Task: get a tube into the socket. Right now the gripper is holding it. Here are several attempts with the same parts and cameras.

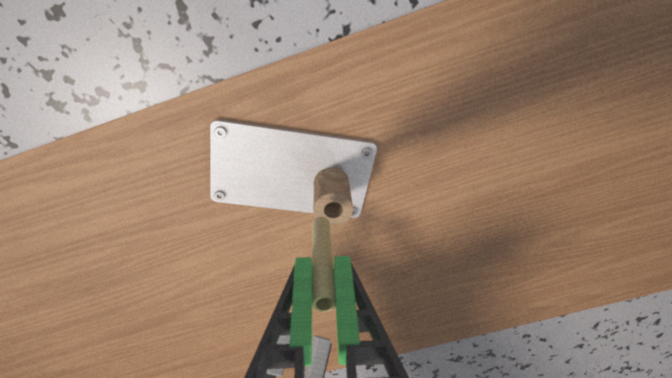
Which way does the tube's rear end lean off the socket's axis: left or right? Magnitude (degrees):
Right, 1 degree
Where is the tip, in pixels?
(320, 224)
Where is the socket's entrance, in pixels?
(333, 210)

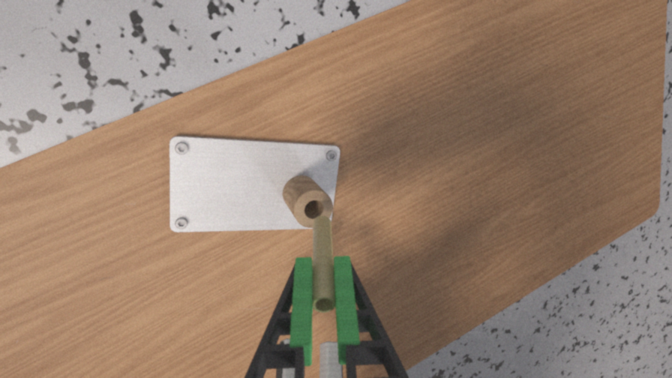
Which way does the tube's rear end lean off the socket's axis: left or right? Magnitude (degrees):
Left, 17 degrees
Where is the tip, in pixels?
(322, 223)
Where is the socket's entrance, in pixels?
(313, 209)
